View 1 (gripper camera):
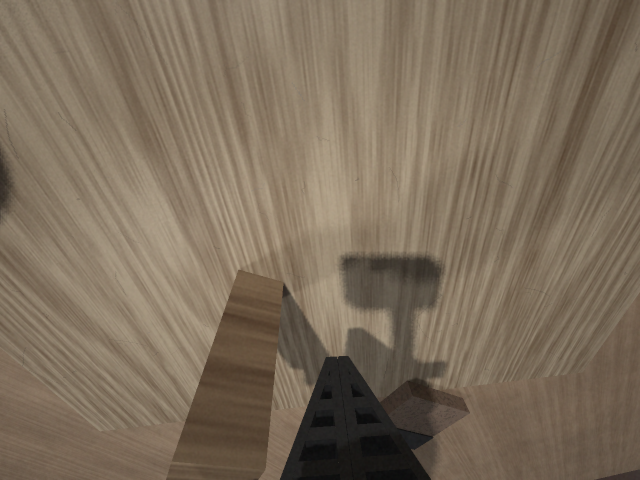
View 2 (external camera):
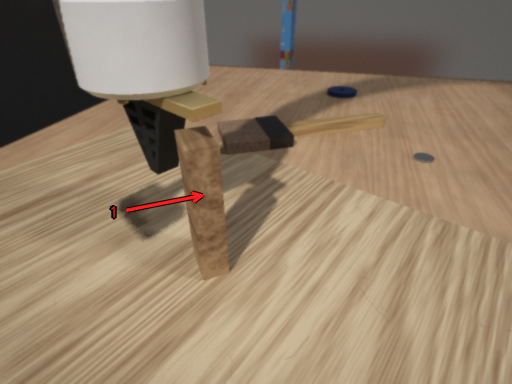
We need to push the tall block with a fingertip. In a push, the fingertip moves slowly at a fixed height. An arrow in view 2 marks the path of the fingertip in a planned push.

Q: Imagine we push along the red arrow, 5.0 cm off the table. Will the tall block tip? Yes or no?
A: Yes

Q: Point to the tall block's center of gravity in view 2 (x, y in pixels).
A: (204, 207)
